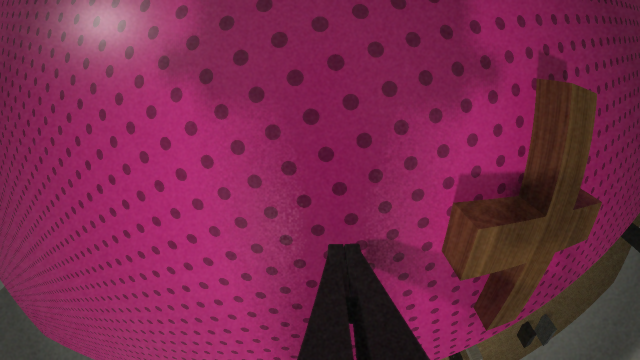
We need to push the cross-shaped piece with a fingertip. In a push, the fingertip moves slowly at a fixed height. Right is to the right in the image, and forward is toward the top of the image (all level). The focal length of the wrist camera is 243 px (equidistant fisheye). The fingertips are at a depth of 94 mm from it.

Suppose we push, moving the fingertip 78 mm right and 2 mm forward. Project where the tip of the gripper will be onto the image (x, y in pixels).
(499, 239)

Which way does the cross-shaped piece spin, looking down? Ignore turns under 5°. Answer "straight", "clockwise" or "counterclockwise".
straight
